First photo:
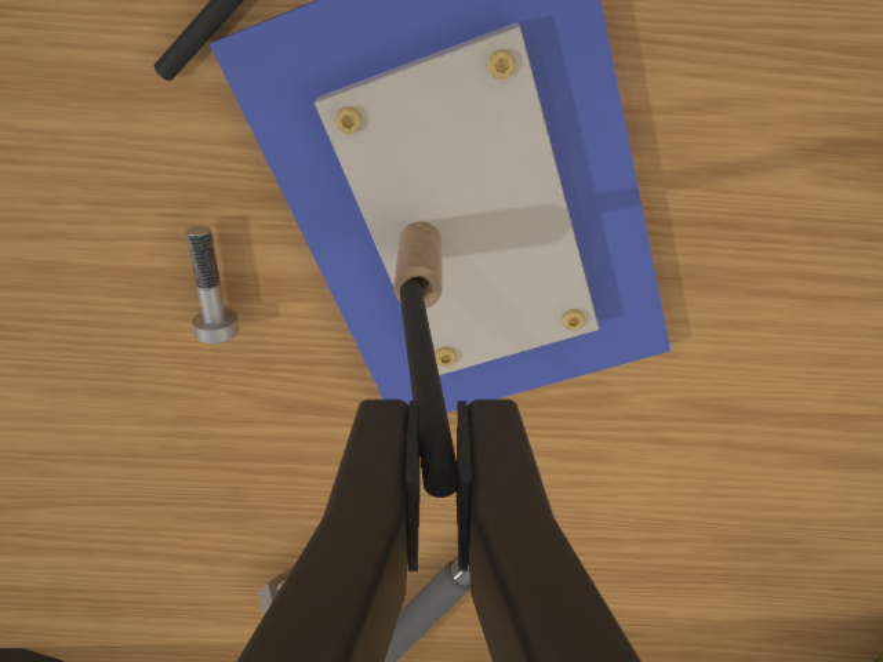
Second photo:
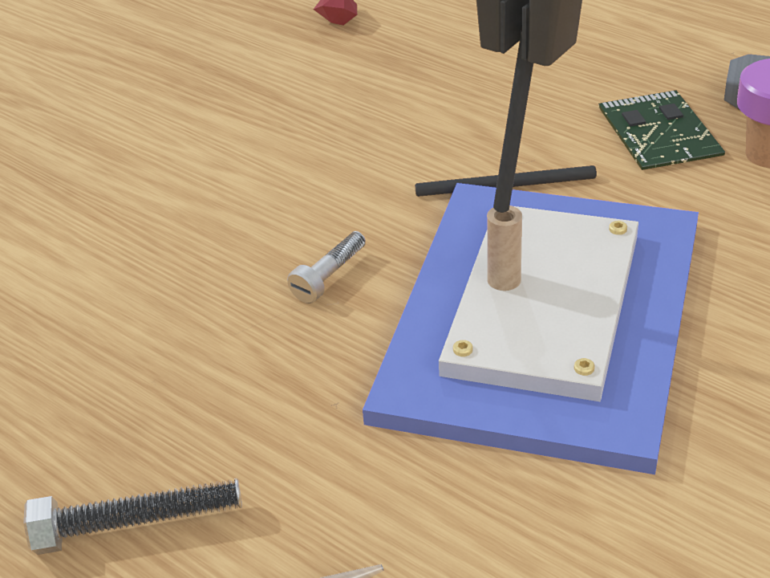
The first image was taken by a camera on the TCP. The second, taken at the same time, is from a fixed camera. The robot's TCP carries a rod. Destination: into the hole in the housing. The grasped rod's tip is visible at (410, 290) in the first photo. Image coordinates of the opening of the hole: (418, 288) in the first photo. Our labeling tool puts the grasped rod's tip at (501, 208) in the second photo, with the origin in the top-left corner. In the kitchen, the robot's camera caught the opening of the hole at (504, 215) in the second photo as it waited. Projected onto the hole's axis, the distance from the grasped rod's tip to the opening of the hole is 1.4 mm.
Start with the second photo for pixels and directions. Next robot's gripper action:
Tilt the rod's tail end 7 degrees left, pivoting on its tip. Shift the rod 1.0 mm right and 1.1 mm toward the camera. Then slide it straight in.
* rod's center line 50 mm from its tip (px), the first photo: (433, 433)
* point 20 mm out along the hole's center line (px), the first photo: (415, 341)
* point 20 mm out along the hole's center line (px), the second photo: (505, 155)
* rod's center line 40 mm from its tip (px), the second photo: (521, 83)
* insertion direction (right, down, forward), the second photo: [0.05, 0.77, 0.64]
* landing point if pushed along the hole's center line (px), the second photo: (500, 212)
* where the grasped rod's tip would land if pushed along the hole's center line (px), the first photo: (410, 286)

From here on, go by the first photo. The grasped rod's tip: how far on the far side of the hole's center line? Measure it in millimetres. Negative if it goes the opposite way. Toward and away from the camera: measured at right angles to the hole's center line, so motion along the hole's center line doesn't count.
-0.3

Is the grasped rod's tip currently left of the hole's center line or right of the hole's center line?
left

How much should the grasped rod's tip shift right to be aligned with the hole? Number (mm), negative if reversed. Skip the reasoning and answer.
1.5

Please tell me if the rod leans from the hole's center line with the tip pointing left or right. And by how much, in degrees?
left, 5 degrees

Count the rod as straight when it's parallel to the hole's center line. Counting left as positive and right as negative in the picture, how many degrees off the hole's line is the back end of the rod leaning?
-5°
